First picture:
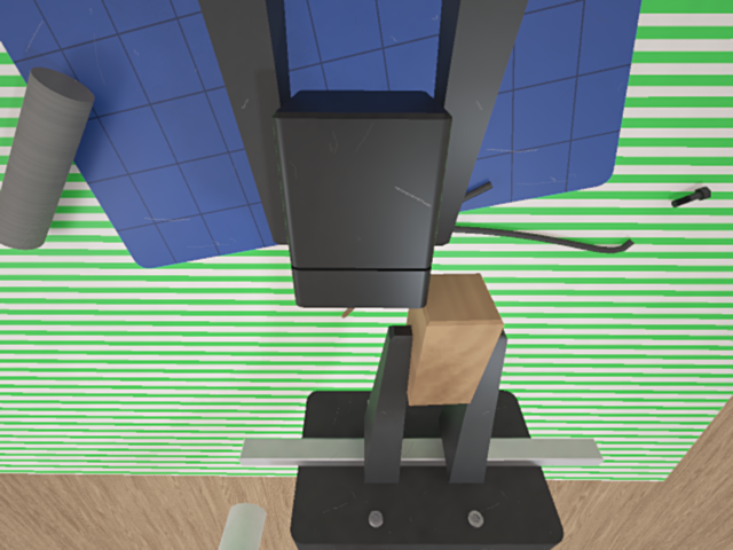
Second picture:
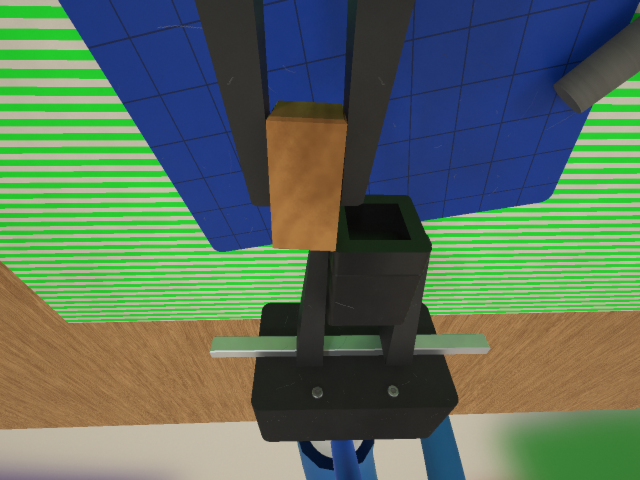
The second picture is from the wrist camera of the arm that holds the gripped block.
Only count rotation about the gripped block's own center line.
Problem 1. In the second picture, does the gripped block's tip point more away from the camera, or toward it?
away
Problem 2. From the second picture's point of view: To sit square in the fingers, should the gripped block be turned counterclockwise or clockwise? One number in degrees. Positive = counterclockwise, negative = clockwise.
3.3
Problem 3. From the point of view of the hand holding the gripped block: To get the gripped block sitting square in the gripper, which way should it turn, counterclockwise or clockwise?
counterclockwise
